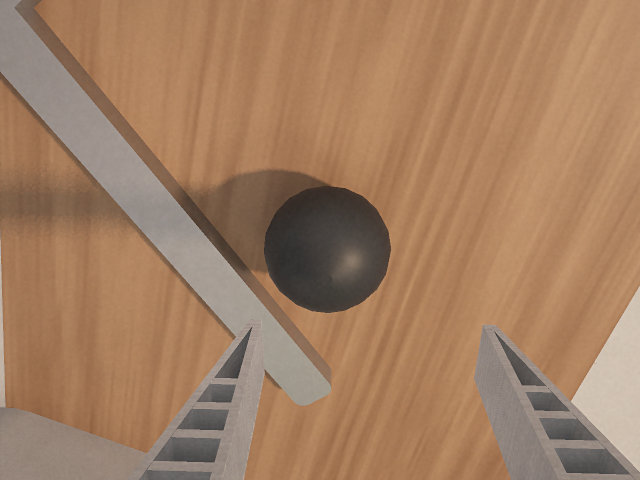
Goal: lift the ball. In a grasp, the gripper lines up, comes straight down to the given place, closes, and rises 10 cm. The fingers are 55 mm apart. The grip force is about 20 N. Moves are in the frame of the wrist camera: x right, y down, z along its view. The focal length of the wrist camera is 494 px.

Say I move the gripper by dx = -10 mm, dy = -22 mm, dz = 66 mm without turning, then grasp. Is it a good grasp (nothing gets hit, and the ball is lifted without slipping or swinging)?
Yes

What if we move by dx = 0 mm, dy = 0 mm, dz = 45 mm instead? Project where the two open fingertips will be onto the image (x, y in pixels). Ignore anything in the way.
(278, 319) and (436, 322)
